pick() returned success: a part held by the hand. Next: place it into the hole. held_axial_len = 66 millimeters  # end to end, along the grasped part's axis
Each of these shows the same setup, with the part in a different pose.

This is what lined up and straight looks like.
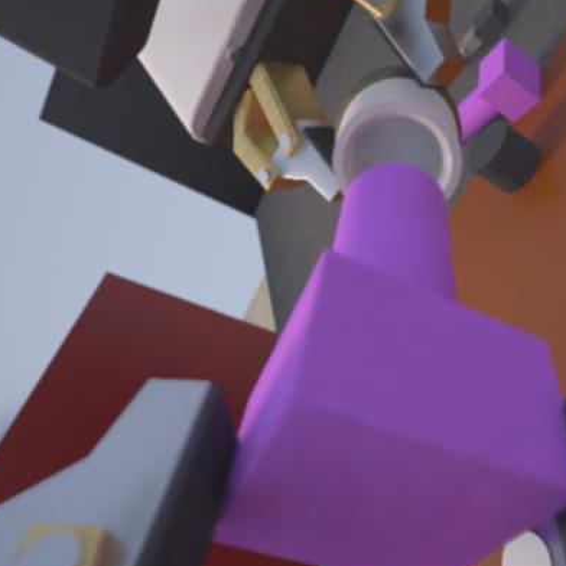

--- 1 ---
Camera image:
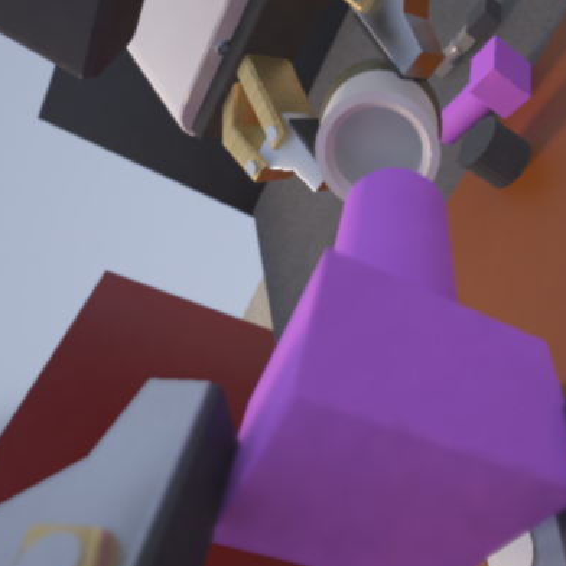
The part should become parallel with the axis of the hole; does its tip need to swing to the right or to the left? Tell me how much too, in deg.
left, 0.1°
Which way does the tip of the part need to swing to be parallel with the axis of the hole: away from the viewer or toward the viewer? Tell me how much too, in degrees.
toward, 1.1°

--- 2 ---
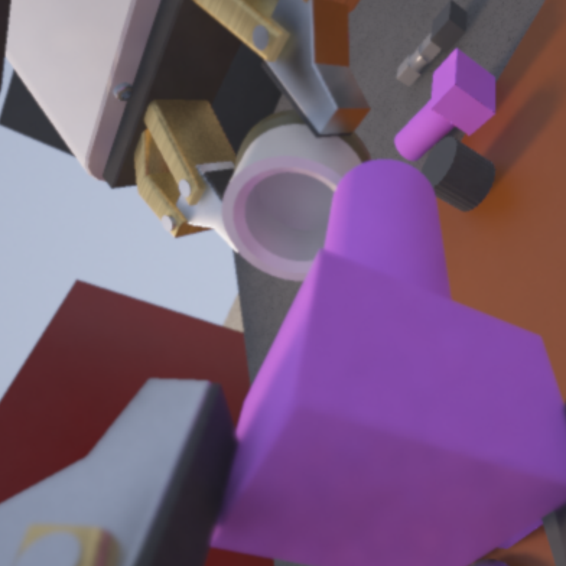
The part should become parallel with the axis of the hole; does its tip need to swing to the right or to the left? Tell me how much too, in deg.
0.0°
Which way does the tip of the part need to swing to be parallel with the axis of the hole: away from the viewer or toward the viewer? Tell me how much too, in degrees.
0.0°

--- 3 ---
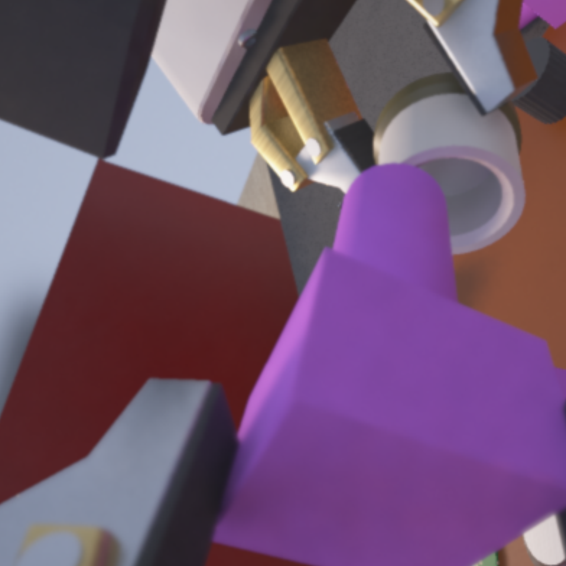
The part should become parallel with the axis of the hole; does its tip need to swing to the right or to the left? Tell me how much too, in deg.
right, 0.8°
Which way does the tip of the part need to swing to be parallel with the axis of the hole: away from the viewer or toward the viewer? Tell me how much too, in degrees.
toward, 15.2°

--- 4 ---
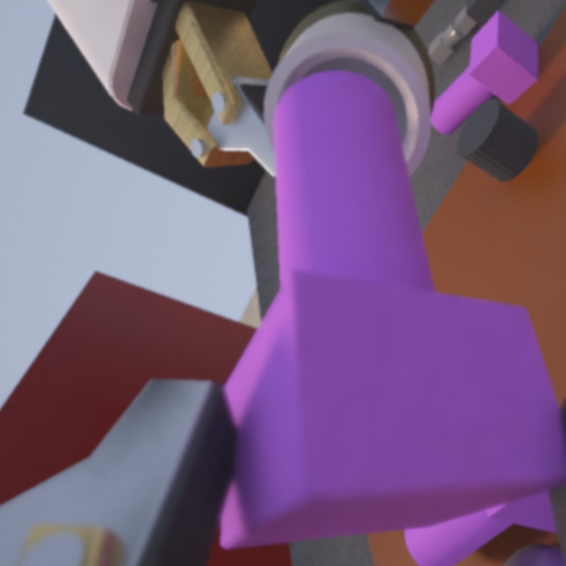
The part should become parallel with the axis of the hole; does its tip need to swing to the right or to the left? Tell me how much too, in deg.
right, 16.2°
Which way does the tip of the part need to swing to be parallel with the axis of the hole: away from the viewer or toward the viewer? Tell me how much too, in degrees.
away, 15.5°

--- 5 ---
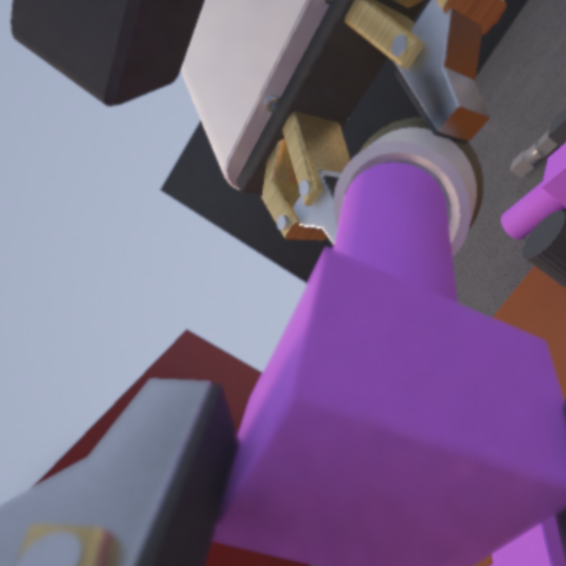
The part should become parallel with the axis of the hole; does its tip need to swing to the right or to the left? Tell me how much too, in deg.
right, 11.1°
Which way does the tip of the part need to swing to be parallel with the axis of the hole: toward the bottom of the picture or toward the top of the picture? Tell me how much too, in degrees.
down, 11.2°

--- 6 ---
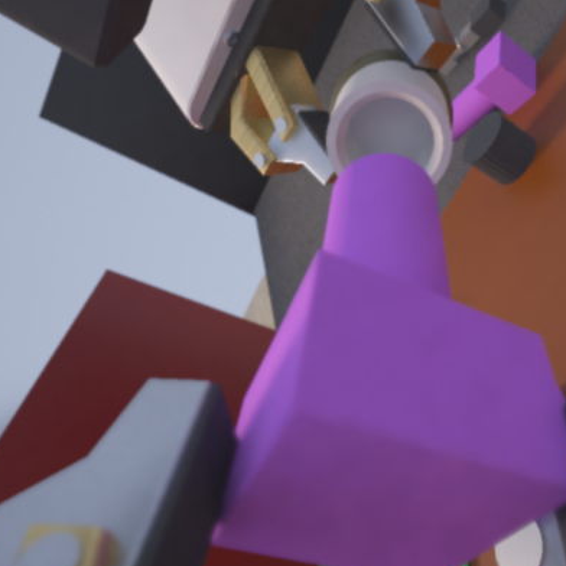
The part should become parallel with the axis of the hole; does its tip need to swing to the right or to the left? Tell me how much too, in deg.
right, 2.1°
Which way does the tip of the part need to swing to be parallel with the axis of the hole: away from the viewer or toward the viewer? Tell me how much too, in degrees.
away, 2.0°

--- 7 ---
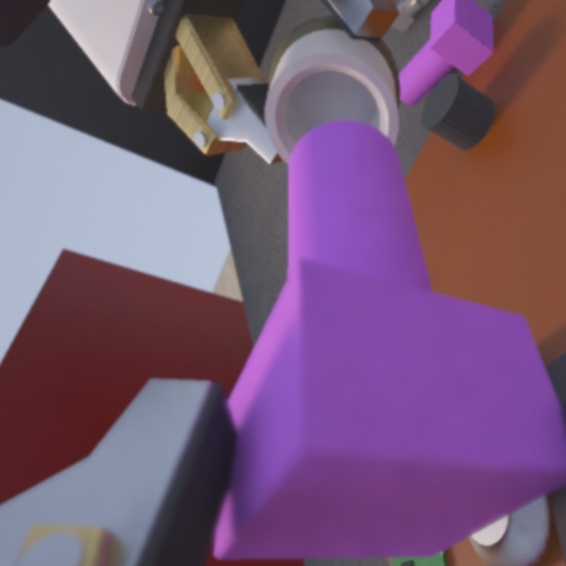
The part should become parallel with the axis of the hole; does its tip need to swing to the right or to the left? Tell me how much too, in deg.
right, 5.9°
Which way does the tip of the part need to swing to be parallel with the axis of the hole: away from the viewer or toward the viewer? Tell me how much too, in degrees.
away, 4.5°
